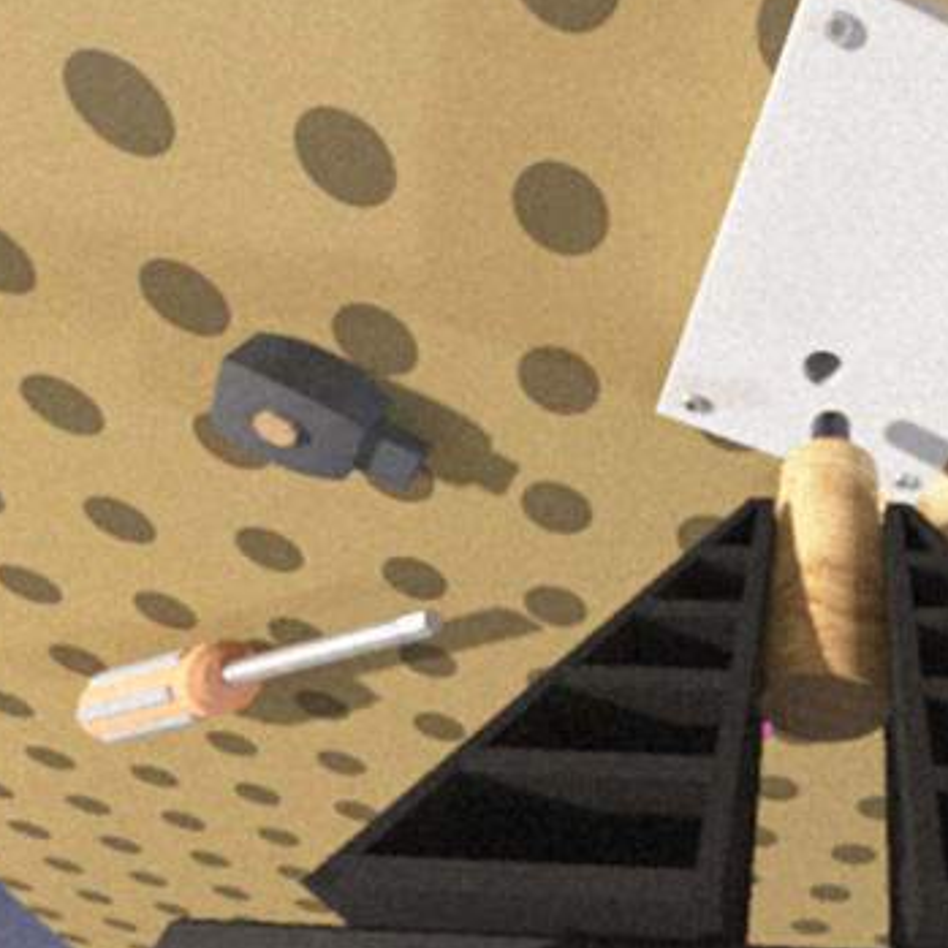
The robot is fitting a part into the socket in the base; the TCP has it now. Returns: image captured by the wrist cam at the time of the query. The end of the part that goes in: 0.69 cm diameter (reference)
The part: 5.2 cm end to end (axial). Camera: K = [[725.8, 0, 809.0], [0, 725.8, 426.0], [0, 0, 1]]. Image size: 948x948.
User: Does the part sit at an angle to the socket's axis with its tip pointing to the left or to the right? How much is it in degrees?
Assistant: left, 2°

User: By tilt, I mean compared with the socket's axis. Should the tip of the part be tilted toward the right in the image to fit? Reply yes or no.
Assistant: yes

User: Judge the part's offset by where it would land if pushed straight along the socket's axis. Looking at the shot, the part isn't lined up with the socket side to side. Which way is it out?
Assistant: Right

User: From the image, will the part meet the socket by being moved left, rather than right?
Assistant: Yes

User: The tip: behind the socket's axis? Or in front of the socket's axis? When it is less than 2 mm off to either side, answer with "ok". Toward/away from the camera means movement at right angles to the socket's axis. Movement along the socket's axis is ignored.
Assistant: behind

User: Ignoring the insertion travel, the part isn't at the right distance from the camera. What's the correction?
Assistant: Bring it closer to the camera.

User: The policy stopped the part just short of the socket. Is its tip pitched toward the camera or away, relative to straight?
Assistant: Its tip is pitched toward the camera.

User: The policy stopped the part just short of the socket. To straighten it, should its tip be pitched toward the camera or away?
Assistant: Its tip should be pitched away from the camera.
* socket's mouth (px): [823, 369]
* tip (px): [831, 424]
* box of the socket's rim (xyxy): [801, 350, 844, 387]
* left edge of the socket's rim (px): [801, 367]
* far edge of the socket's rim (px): [821, 387]
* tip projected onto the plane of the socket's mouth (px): [833, 400]
